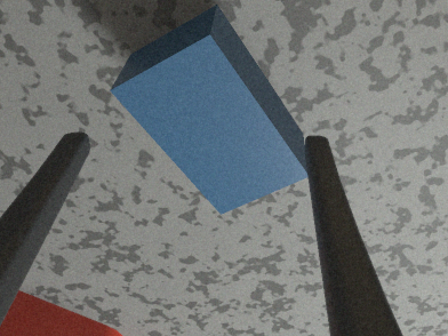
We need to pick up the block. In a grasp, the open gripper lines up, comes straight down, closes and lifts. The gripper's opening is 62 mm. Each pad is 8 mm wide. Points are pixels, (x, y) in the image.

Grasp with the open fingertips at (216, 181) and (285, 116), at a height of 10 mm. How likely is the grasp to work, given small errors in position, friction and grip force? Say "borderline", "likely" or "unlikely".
borderline
